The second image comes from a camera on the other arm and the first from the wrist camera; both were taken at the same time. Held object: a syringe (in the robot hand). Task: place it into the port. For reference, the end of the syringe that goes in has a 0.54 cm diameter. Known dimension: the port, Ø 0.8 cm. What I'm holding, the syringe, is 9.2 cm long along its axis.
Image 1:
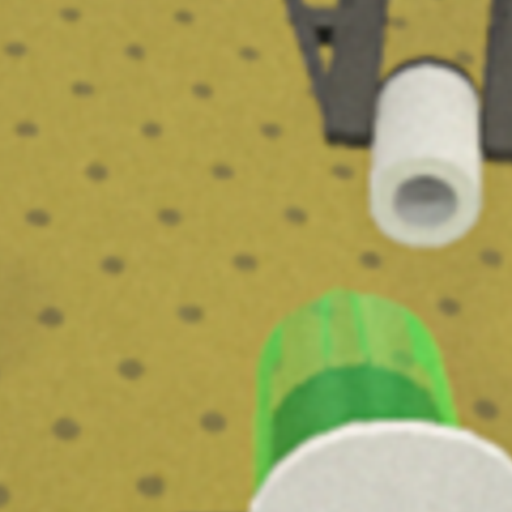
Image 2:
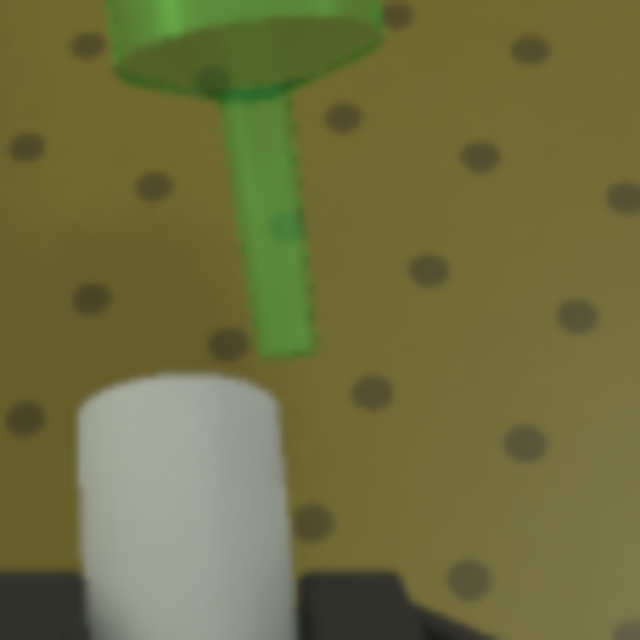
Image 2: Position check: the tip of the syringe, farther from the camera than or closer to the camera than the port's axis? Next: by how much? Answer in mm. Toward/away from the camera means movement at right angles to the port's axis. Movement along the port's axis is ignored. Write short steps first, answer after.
Image 2: tip at (288, 355), port at (177, 416)
Image 1: tip at (340, 303), port at (424, 202)
Let g be the gap along the axis, d the offset away from image 2's camera, and s the offset to the right in image 2
s ≈ 8.0 mm
In image 2 it looks 4.0 mm out along the axis: 0.92 g - 0.4 d + 0.01 s = 4.0
In image 1 it looks 12.5 mm out along the axis: 0.58 g + 0.8 d - 0.15 s = 12.5
Solving: g = 8.9 mm, d = 10.7 mm
=> farther, 10.7 mm
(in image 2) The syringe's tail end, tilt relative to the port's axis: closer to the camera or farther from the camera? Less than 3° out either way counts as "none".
closer
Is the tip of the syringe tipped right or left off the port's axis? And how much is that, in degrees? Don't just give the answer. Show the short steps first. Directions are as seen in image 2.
Tip at (288, 355)
20 mm back along its center line: (253, 92)
If it were straight, that would be at (266, 123)
The difference has a component of 11.8 px left
At about 13.23 px/mm, that's 11.8 / 13.23 = 0.9 mm
Its tail end leans asin(0.9 / 20) = 3° that way, so its tip points right
=> right, 3°
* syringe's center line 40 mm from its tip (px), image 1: (358, 453)
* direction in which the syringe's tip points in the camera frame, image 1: [-0.02, -0.36, 0.93]
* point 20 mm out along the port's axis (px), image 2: (160, 160)
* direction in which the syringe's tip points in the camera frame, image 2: [0.11, 0.98, -0.17]
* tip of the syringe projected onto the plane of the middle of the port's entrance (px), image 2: (299, 467)
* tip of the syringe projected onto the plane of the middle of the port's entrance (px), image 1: (344, 259)
